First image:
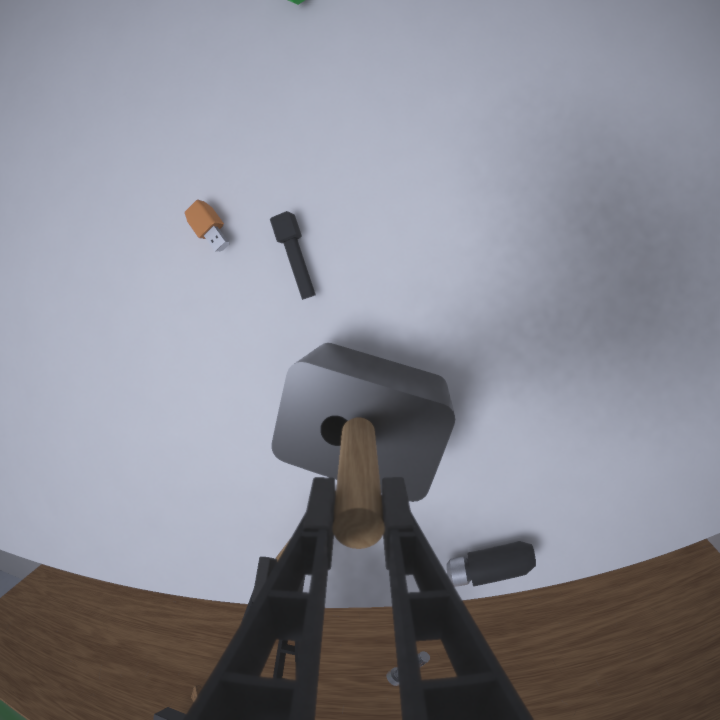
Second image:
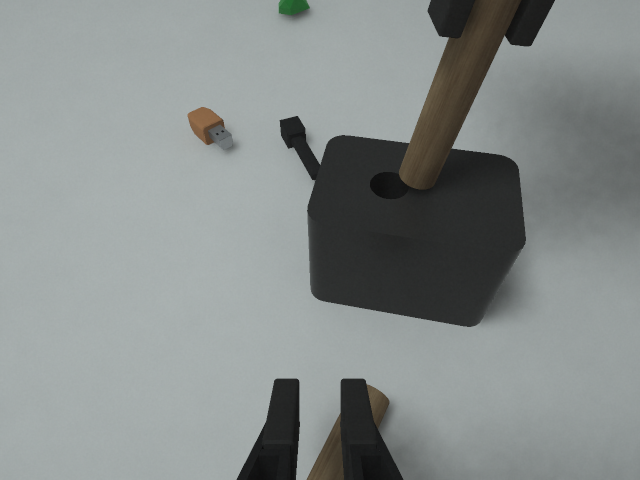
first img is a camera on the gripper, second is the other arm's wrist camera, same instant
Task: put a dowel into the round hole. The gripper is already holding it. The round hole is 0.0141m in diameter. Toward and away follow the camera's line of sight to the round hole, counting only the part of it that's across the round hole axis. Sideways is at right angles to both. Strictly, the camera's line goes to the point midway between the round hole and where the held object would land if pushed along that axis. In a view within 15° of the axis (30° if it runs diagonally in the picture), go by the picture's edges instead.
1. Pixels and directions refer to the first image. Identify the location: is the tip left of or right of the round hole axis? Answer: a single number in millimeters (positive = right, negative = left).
+8.7
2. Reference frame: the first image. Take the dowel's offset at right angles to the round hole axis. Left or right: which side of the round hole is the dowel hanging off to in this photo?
right
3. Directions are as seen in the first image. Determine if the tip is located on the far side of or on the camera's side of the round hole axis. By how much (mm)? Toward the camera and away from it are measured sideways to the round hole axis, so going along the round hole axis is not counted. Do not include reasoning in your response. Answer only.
Camera's side, 4.9 mm
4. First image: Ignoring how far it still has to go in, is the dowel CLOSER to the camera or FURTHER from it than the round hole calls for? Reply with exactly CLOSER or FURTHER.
CLOSER
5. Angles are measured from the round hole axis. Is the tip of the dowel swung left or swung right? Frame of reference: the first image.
It's swung left.
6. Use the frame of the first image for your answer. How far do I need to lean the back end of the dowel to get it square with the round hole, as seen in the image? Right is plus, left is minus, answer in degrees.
-8°
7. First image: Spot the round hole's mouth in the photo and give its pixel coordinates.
(336, 430)
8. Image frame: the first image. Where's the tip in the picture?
(358, 432)
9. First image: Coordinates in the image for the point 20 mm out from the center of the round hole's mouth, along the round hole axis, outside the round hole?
(325, 450)
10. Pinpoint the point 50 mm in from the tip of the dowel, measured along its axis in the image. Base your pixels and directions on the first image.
(358, 495)
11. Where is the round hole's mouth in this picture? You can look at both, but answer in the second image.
(389, 185)
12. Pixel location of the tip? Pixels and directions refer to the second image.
(417, 176)
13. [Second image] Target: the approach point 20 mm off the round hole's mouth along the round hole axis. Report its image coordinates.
(396, 140)
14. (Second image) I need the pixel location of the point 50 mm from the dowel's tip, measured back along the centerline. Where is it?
(474, 40)
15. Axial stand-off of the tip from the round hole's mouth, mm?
2.9 mm
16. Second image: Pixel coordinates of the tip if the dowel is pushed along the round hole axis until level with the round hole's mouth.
(416, 182)
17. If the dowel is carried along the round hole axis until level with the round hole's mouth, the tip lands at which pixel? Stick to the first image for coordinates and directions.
(359, 430)
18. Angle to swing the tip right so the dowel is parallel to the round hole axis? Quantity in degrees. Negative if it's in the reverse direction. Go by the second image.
+8
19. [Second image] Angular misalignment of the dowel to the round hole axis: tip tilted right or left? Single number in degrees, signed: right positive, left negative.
-8
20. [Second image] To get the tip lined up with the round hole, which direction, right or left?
Left
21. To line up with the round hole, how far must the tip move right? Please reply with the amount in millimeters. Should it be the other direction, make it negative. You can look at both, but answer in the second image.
-9.1
